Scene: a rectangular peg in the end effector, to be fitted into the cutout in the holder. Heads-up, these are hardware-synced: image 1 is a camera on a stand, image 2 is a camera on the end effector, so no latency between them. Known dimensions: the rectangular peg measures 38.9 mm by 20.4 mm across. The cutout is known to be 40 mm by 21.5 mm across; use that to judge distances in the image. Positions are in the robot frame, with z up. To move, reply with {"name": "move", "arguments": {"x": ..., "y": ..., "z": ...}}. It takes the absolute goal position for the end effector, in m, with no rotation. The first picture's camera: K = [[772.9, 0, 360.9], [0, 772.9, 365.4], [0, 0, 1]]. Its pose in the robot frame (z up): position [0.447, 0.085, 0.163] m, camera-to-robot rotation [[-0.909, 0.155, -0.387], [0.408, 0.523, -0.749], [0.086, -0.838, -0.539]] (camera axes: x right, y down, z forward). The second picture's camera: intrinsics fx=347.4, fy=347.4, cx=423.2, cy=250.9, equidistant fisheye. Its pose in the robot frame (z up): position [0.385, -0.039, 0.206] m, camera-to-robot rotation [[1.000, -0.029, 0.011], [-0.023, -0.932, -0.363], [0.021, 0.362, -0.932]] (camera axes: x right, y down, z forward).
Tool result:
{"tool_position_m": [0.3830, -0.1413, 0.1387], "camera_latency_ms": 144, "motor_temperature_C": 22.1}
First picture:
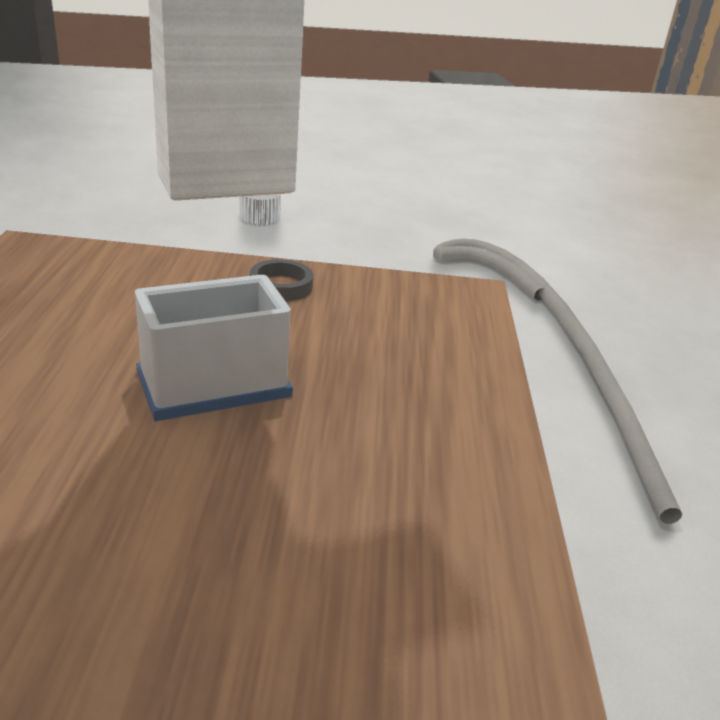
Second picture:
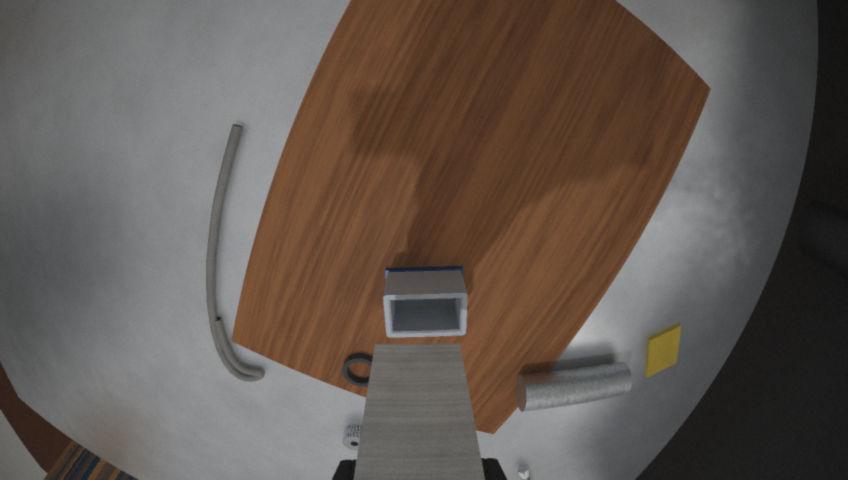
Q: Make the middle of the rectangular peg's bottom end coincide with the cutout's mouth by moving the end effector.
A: {"name": "move", "arguments": {"x": 0.3880, "y": -0.1420, "z": 0.0983}}
